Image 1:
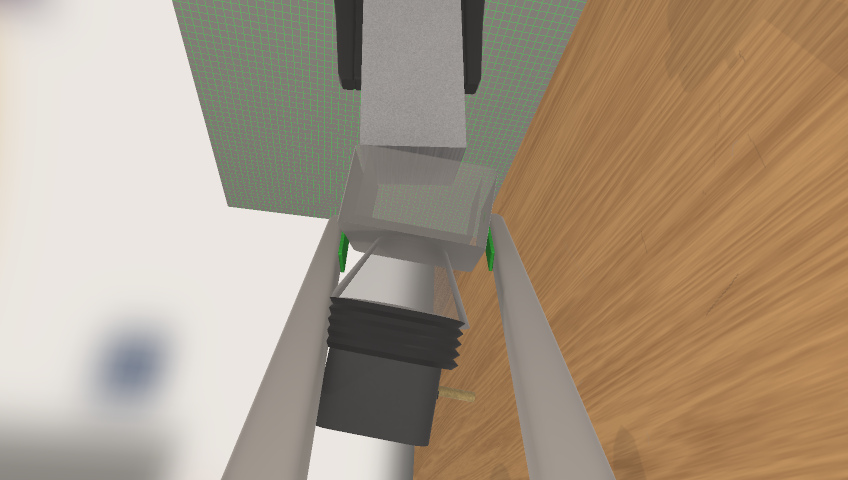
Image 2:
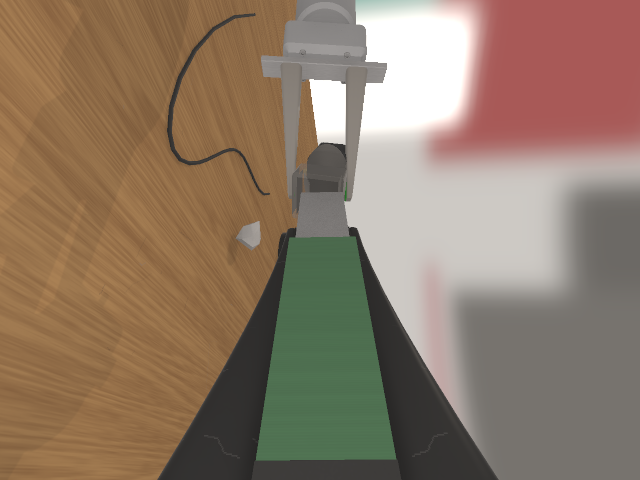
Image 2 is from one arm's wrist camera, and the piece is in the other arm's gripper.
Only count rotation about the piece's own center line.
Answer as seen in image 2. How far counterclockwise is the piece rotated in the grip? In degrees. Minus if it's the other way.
0
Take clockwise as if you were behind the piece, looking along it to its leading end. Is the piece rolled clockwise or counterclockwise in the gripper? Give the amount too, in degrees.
0 deg
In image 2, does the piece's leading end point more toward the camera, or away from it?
Toward
